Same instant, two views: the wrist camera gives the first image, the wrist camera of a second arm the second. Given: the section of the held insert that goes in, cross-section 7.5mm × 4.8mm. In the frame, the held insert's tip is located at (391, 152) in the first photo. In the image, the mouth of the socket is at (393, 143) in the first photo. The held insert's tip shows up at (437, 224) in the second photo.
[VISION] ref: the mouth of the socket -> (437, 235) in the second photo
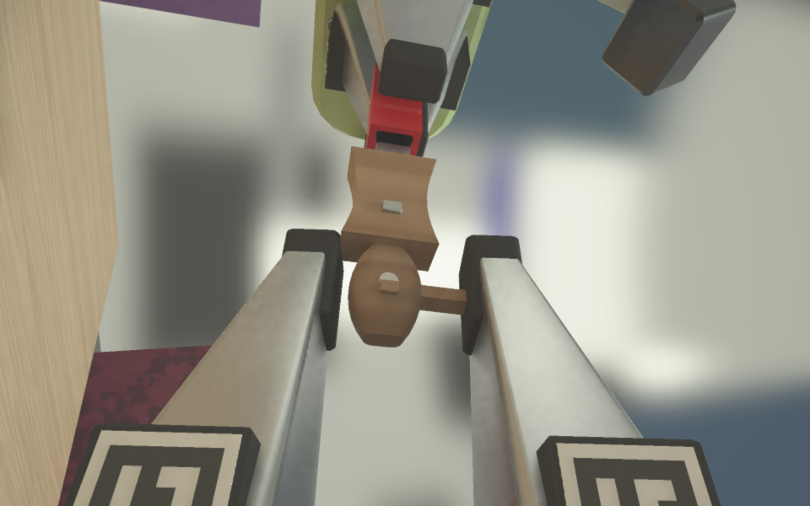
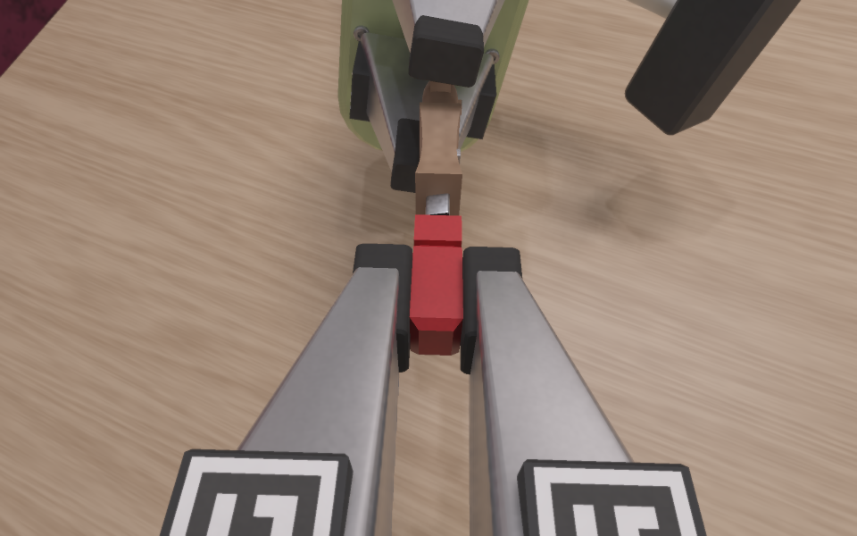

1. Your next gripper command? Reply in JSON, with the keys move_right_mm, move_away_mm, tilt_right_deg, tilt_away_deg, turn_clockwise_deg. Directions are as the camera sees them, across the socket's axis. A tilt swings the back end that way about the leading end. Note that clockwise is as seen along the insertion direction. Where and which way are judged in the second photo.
{"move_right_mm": 0.1, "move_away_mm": -0.2, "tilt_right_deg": 0, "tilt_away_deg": 0, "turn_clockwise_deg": 0}

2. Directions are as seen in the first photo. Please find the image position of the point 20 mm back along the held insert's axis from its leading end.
(388, 222)

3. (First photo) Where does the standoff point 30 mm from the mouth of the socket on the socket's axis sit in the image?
(388, 251)

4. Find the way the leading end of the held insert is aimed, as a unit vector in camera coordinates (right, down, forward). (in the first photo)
[0.02, -0.80, 0.60]

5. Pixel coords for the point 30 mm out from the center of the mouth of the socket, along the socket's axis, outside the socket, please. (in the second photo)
(439, 135)

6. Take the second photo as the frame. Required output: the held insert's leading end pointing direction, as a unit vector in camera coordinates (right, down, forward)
[-0.03, 0.79, -0.61]

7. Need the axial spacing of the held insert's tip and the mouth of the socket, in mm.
2.9

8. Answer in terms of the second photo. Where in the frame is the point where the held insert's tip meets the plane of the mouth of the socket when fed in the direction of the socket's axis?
(437, 235)

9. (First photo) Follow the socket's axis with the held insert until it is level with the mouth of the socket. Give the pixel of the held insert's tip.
(392, 143)
